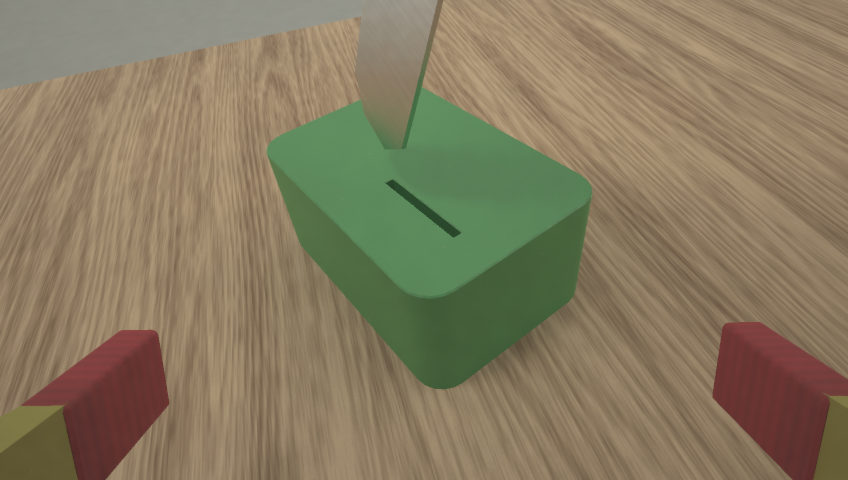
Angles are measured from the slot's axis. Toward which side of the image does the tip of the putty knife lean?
Left
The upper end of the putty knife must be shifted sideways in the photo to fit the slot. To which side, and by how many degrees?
Left, 15°
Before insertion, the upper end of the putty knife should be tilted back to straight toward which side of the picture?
Left
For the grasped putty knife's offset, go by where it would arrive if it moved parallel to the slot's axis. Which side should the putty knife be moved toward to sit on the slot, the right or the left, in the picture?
right
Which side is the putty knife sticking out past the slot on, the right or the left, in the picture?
left
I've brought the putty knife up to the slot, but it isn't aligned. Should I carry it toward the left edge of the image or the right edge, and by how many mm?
The right edge, 8.5 mm
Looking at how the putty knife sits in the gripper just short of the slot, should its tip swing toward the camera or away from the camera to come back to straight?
Its tip should swing 15° toward the camera.
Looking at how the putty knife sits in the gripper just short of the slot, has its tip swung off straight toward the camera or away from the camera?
Its tip has swung 15° away from the camera.
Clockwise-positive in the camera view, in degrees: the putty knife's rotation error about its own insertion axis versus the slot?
9°
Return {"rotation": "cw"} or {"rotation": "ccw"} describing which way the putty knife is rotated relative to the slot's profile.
{"rotation": "cw"}
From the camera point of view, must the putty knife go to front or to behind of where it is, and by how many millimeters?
To front, 16.7 mm
